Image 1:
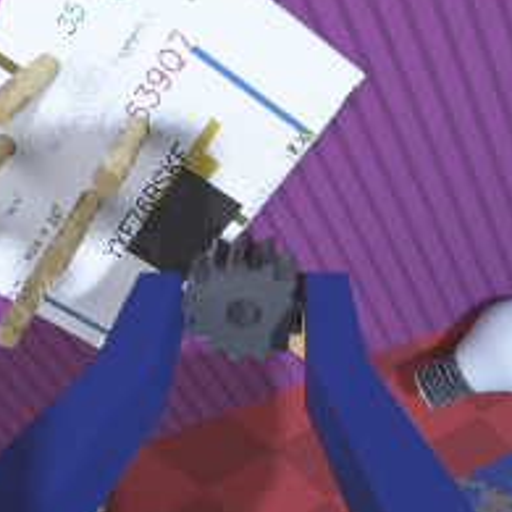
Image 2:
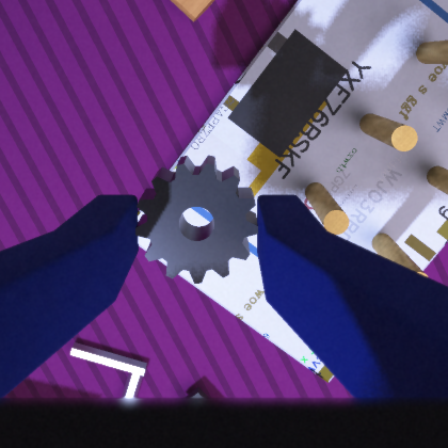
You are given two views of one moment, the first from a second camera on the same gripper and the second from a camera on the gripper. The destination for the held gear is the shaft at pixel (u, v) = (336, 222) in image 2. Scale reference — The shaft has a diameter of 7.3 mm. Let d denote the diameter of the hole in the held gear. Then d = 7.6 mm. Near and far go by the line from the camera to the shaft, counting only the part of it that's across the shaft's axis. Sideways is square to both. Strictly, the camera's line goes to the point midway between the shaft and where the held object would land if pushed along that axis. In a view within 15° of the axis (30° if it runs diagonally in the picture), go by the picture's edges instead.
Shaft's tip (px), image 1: (106, 183)
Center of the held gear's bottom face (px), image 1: (247, 283)
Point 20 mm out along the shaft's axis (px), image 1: (86, 217)
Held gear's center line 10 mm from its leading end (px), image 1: (244, 307)
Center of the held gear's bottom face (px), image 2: (198, 210)
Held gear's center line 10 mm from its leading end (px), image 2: (197, 221)
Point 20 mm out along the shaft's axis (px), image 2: (349, 241)
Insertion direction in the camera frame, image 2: [0.00, -0.17, 0.99]
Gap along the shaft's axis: 32 mm
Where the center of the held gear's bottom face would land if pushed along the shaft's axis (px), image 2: (203, 185)
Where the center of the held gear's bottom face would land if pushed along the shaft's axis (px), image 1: (256, 221)
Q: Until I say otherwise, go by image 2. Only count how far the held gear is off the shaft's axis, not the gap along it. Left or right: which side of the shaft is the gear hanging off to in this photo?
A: left
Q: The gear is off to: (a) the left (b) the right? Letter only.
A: a
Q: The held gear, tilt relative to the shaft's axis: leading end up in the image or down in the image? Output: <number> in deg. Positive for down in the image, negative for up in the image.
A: 0
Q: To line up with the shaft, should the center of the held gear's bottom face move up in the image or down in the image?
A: Down
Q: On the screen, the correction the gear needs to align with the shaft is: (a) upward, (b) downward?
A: (b) downward
